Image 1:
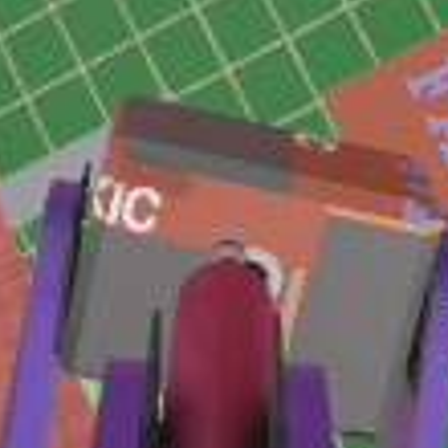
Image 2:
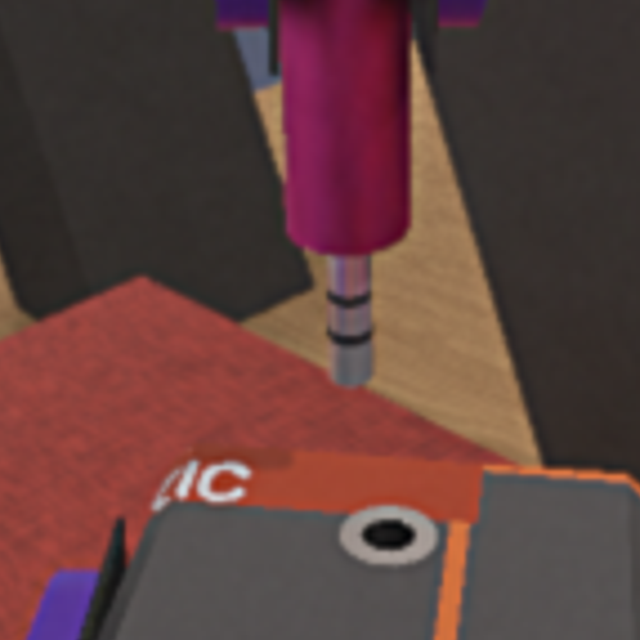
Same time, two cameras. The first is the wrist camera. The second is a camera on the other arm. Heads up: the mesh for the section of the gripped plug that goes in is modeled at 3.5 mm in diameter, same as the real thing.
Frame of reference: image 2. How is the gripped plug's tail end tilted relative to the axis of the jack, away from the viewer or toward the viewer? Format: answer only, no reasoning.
toward
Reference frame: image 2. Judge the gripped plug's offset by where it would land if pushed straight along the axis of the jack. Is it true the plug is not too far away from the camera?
No
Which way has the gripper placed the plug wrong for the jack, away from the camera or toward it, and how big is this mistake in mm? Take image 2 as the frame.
Away from the camera, 8.4 mm.
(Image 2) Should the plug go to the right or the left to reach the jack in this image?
The right
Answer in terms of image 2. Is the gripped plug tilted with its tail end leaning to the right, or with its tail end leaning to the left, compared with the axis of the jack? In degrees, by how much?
1° left
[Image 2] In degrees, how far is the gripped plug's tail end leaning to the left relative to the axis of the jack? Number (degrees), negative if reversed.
1
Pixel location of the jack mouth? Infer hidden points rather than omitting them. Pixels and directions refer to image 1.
(250,278)
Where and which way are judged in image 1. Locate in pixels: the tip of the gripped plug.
(230,235)
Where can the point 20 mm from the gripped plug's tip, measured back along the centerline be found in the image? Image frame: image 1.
(222,338)
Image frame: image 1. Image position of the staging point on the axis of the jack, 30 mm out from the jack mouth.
(252,419)
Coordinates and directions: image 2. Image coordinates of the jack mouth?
(388,535)
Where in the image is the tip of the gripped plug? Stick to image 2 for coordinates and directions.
(351,379)
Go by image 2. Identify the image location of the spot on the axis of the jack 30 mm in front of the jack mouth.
(396,170)
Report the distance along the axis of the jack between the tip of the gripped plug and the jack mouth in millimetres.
8.4 mm
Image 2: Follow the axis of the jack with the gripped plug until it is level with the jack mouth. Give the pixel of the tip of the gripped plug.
(349,471)
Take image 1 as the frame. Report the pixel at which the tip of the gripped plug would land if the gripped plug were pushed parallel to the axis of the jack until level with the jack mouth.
(230,204)
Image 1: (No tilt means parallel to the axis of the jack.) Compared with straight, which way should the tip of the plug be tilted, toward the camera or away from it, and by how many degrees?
Away from the camera, 5°
